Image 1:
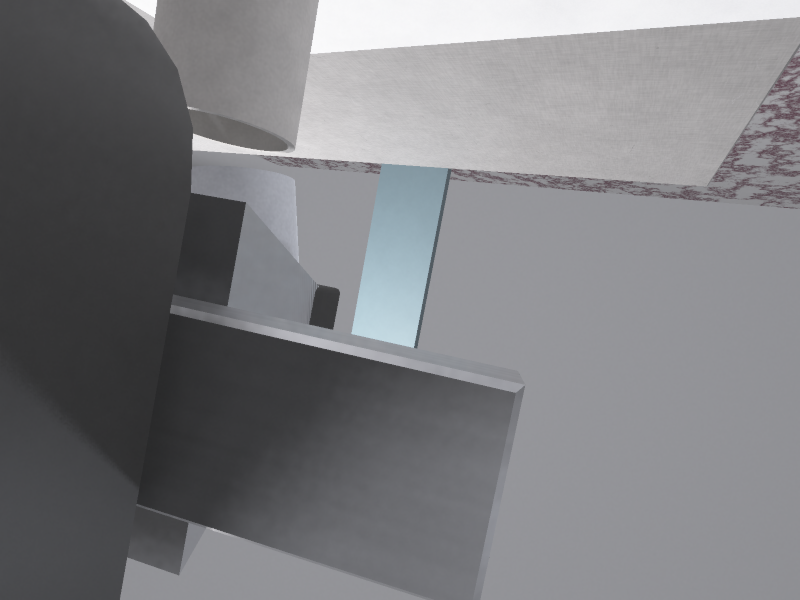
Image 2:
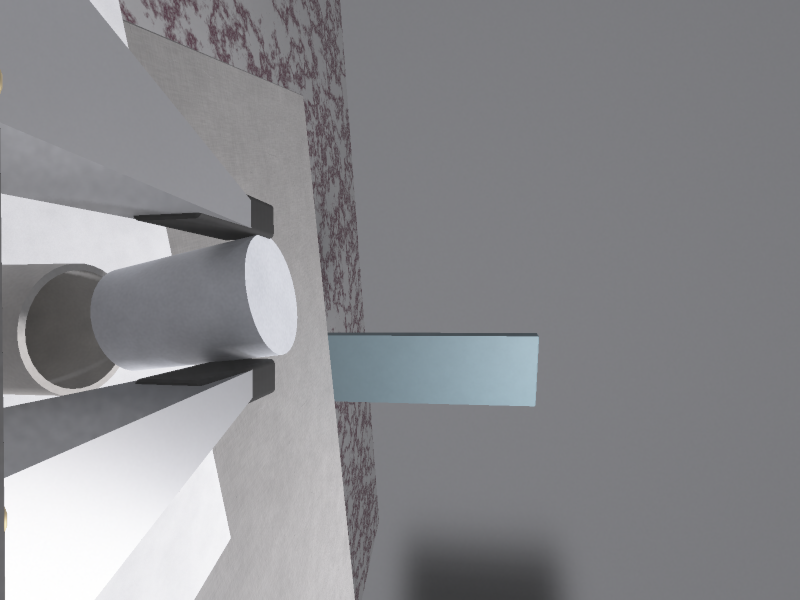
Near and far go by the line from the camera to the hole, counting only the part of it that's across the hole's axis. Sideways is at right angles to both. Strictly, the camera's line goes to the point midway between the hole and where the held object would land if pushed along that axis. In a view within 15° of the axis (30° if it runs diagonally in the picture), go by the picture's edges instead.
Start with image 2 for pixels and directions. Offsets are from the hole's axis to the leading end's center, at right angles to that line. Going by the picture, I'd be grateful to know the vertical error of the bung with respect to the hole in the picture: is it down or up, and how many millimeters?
Up, 2.4 mm
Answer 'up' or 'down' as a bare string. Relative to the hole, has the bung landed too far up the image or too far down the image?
up
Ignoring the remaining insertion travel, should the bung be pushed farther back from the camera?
No.
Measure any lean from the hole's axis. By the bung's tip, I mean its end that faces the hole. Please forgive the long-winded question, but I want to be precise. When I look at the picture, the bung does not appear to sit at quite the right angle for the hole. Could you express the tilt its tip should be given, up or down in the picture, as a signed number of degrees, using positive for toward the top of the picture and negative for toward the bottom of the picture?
+9°
